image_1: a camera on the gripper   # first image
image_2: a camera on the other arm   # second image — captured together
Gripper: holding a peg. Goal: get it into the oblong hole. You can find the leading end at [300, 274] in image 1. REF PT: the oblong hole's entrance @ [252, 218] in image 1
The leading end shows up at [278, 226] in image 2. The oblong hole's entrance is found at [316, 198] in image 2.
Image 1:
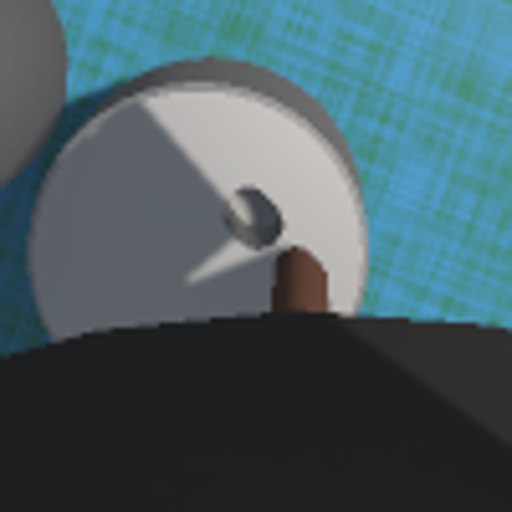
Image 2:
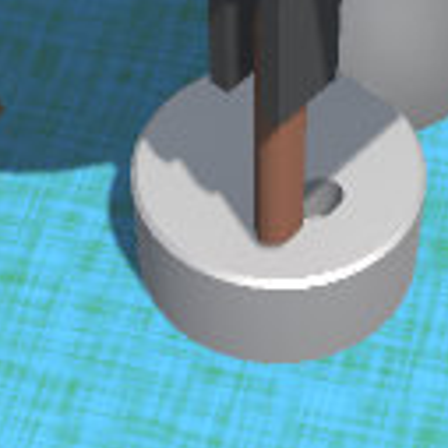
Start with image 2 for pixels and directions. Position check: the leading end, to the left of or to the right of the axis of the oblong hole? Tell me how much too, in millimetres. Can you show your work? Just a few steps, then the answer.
Leading end at [278, 226], oblong hole at [316, 198]
Gap along the axis ≈ 2.3 mm
Pushed straight in, it lands at [278, 236]
Its miss has a component of 36.9 px to the left
Scale that way ≈ 6.69 px/mm
Offset = 36.9 / 6.69 = 5.5 mm
=> 5.5 mm left

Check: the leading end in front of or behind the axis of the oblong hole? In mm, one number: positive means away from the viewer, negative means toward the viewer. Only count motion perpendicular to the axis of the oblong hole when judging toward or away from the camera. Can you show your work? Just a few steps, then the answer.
Image 2: leading end at [278, 226], oblong hole at [316, 198]
Image 1: leading end at [300, 274], oblong hole at [252, 218]
Let g be the gap along the axis, d the offset away from image 2's camera, and s the offset to the right in image 2
s ≈ -5.5 mm
In image 2 it looks -4.3 mm out along the axis: 0.63 g + 0.78 d + 0.01 s = -4.3
In image 1 it looks 7.2 mm across the axis (right is positive): -1.0 d + 0.01 s = 7.2
Solving: g = 2.2 mm, d = -7.3 mm
=> -7.3
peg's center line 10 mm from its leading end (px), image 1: [300, 302]
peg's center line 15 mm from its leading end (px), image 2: [279, 160]
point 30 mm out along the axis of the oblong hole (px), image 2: [322, 59]
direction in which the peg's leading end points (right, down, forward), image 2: [0.02, 0.57, 0.82]
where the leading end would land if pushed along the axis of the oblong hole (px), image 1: [301, 268]
